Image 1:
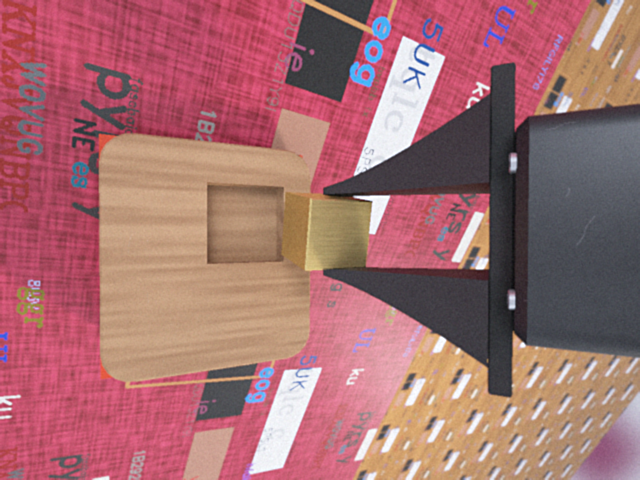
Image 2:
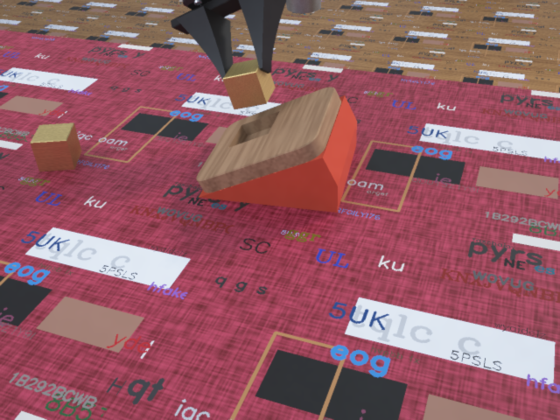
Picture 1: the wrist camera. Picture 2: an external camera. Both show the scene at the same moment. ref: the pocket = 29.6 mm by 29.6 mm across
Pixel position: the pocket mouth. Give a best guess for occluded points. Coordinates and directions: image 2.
(254, 129)
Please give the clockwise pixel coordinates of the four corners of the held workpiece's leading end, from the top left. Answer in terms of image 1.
(286, 193), (339, 195), (334, 251), (282, 253)
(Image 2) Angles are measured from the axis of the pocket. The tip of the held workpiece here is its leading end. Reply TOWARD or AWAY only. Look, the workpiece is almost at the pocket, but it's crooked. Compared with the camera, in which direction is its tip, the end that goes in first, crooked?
AWAY
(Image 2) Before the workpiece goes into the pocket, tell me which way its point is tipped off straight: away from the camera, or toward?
Away
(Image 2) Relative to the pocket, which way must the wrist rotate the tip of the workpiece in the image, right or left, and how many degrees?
Right, 9 degrees
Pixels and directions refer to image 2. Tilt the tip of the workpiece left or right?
Right
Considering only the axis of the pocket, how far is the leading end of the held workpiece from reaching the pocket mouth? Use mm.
11 mm
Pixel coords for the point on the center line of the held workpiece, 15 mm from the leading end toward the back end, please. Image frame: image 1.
(329, 231)
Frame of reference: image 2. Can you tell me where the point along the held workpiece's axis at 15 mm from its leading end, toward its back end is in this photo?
(247, 78)
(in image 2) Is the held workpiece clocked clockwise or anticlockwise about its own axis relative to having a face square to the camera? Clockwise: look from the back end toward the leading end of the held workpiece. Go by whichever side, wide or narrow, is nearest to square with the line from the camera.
clockwise
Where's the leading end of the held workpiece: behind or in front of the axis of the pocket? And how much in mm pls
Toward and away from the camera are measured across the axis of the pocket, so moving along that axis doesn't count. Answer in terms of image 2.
19 mm behind
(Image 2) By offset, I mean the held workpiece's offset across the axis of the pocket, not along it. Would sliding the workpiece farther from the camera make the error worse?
Yes
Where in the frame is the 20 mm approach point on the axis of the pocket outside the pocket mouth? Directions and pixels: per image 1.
(263, 222)
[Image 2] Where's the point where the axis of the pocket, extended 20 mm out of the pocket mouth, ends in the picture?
(239, 102)
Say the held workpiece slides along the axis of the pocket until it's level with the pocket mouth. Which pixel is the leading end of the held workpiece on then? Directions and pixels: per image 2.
(263, 113)
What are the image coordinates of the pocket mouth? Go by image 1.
(247, 223)
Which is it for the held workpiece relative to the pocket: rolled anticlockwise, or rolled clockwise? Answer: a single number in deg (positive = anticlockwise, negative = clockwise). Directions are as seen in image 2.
0
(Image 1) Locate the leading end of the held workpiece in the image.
(311, 223)
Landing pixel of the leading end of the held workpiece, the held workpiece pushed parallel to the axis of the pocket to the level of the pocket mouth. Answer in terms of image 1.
(299, 224)
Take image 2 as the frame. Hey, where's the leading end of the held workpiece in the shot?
(255, 99)
